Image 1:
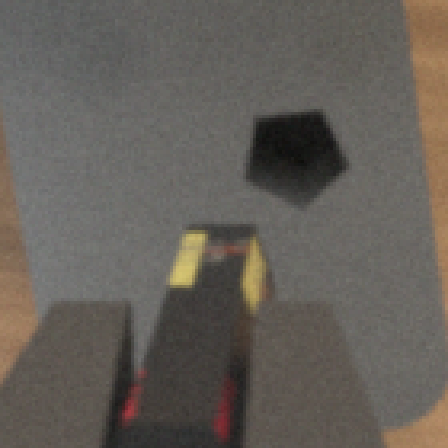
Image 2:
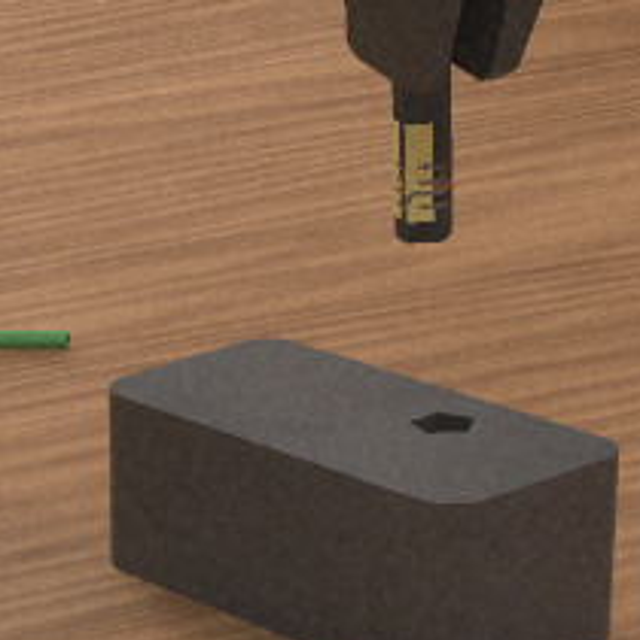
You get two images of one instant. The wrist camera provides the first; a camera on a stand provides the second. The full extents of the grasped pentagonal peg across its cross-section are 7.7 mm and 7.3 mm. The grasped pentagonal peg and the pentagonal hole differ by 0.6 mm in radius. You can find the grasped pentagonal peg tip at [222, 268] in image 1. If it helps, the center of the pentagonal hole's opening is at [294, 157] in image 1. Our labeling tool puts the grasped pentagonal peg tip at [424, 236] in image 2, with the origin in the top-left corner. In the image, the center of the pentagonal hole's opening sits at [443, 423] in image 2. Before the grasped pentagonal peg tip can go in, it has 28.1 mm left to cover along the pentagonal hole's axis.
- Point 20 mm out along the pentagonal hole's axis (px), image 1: [289, 227]
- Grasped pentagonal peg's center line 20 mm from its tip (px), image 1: [202, 350]
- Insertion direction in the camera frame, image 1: [0.00, -0.23, 0.97]
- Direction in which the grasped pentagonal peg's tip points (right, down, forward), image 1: [0.01, -0.17, 0.99]
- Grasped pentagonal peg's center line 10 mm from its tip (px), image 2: [423, 165]
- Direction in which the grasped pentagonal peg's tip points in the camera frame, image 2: [0.11, 0.92, 0.38]
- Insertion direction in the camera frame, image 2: [0.08, 0.90, 0.43]
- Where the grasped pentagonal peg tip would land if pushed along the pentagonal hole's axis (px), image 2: [419, 430]
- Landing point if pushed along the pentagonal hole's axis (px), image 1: [239, 164]

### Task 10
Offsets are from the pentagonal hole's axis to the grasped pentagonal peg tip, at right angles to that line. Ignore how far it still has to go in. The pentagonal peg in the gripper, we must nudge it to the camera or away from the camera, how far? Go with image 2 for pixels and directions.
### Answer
Away from the camera, 3 mm.

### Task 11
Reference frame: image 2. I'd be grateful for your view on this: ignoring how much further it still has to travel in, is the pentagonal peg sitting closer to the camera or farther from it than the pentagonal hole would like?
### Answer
closer

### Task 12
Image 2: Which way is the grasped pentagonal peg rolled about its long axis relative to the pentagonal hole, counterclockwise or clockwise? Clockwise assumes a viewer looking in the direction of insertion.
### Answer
Clockwise

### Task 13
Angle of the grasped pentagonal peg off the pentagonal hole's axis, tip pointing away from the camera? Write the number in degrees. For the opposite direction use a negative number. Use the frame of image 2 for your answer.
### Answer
-2

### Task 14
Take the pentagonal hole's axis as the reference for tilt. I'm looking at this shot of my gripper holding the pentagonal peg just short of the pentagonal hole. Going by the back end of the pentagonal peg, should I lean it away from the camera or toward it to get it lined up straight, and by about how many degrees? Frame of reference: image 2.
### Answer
Toward the camera, 2°

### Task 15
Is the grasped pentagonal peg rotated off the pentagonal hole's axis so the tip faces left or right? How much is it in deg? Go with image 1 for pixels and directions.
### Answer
1° right
